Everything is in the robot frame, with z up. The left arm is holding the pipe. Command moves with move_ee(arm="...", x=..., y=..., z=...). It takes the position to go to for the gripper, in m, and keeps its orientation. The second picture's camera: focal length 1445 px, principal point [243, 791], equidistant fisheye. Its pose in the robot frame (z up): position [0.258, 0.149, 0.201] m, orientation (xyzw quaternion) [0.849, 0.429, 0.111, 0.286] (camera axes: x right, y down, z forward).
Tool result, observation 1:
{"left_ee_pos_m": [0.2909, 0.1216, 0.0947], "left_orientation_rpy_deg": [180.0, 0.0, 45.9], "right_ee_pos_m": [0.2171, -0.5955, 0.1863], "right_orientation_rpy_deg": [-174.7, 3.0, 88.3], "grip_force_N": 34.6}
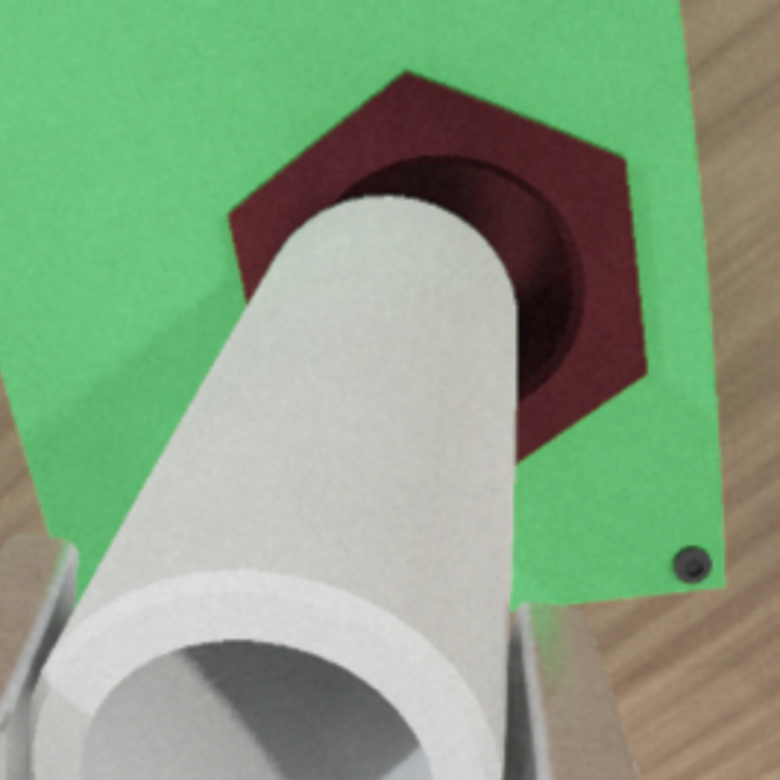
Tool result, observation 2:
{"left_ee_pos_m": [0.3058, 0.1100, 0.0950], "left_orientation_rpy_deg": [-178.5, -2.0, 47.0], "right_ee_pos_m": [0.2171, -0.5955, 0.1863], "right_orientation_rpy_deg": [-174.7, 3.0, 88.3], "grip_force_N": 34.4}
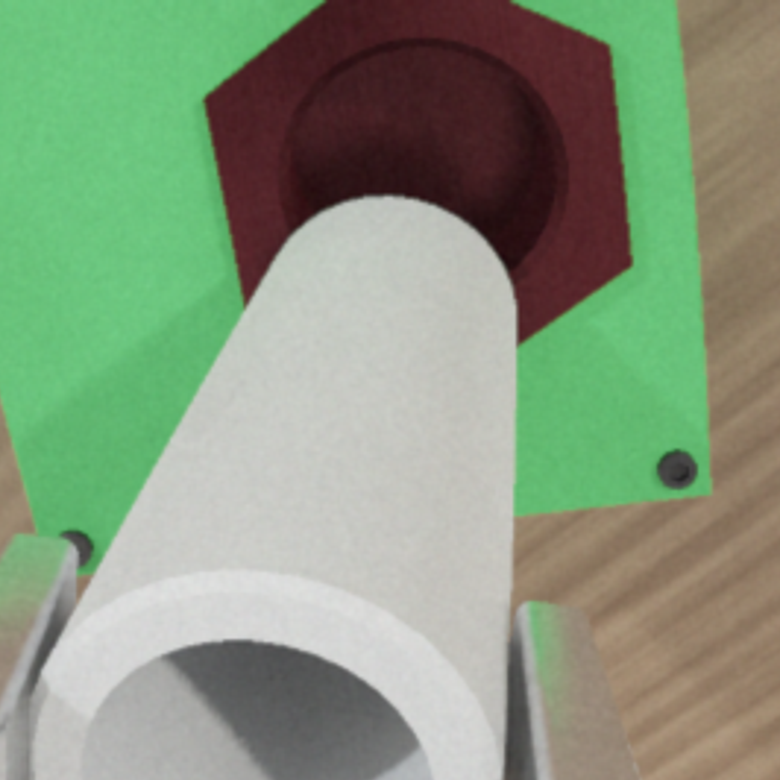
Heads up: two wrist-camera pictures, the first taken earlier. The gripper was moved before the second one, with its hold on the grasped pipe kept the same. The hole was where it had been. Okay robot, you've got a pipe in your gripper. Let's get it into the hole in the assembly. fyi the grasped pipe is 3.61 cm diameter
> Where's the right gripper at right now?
[0.2171, -0.5955, 0.1863]
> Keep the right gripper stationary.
move_ee(arm="right", x=0.2171, y=-0.5955, z=0.1863)
